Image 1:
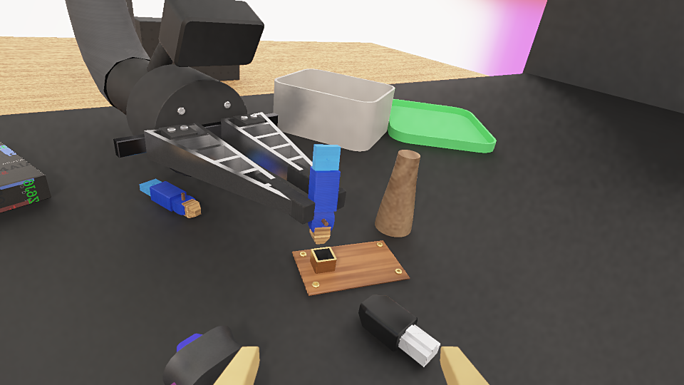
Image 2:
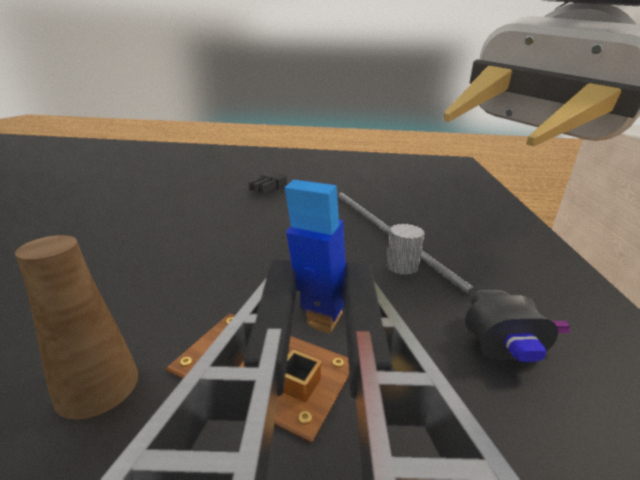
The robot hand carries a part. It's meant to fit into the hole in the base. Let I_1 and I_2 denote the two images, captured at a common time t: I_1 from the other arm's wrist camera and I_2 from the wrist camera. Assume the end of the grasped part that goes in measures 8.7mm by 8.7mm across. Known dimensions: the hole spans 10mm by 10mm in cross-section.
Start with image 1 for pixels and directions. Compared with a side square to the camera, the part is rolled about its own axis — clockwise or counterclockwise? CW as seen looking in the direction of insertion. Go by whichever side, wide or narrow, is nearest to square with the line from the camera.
counterclockwise
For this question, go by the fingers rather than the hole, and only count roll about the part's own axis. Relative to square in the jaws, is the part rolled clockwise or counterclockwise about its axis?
clockwise
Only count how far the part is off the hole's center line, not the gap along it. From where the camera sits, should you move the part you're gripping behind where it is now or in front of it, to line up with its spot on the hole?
Behind
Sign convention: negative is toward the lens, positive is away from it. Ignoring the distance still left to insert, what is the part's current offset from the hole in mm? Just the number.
-9.3
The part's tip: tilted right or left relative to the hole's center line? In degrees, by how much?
right, 2°
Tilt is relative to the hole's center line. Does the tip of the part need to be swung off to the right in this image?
No.
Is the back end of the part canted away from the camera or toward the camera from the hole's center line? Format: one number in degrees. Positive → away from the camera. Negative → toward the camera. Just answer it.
+10
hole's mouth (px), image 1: [323, 254]
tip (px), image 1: [318, 242]
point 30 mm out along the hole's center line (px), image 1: [329, 211]
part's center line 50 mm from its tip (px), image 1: [326, 153]
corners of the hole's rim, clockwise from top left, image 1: [313, 250], [329, 248], [334, 258], [318, 260]
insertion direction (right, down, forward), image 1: [-0.12, 0.87, 0.47]
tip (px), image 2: [326, 327]
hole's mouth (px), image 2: [299, 366]
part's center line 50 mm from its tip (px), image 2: [311, 199]
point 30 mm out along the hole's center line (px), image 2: [298, 297]
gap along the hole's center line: 15.2 mm
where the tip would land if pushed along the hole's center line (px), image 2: [324, 359]
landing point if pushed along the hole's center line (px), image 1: [316, 263]
